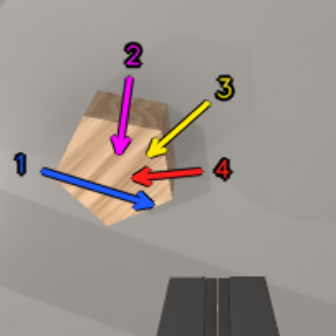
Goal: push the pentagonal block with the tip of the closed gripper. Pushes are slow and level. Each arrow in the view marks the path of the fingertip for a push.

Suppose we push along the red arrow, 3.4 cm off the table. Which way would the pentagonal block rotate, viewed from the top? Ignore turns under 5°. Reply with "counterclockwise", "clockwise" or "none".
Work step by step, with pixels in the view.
The push goes from [199, 171] to [135, 177].
In the view, it goes mostly left.
The center of mass is at [121, 155]. Projected to the push's height, it's at [117, 164].
The push's line passes below the center of mass.
Pushing left, below the center of mass, turns it clockwise.
Answer: clockwise
